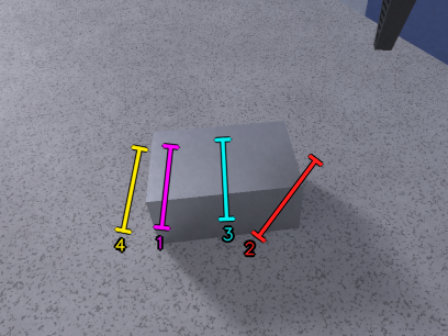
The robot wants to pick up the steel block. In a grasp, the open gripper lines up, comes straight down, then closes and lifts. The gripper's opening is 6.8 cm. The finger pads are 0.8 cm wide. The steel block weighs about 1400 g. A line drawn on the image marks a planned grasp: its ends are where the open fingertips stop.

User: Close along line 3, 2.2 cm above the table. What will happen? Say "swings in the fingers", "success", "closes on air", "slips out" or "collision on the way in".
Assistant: success
